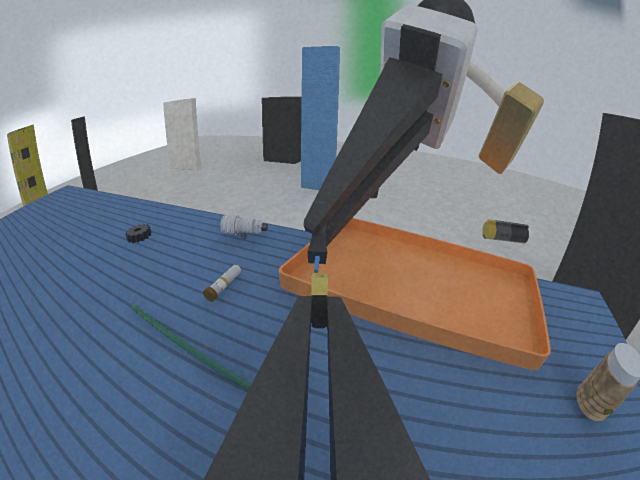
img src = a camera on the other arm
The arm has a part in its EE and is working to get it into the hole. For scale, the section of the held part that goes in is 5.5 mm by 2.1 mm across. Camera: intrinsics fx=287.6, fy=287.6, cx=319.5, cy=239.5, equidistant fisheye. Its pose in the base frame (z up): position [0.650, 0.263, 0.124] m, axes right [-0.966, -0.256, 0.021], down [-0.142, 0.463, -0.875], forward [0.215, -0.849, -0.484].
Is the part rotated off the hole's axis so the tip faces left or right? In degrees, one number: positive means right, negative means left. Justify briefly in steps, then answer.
Tip at (316, 271)
10 mm back along its center line: (317, 251)
If it were straight, that would be at (316, 249)
The difference has a component of 1.2 px right
At about 2.19 px/mm, that's 1.2 / 2.19 = 0.5 mm
Its back end leans asin(0.5 / 10) = 3° that way, so its tip points left
Final answer: -3
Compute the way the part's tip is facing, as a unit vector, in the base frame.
[-0.16, 0.78, -0.60]
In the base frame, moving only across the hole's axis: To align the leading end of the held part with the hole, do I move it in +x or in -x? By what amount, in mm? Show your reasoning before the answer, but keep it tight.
Move right ≈ 1.6 mm, along [-0.97, -0.26, 0.01]
Move away from the camera ≈ -2.7 mm, along [0.23, -0.88, -0.41]
x: 1.6 × -0.97 + -2.7 × 0.23 = -2.2 mm
Final answer: -x, 2.2 mm
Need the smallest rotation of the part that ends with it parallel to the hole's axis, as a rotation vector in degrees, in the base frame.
[-29, -5, 2]
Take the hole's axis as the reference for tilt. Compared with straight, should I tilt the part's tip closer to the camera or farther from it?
Farther from the camera.
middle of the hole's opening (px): (319, 275)
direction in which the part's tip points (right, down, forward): [-0.06, 0.91, -0.41]
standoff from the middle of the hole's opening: 1.4 mm
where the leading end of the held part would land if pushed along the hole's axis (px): (316, 274)
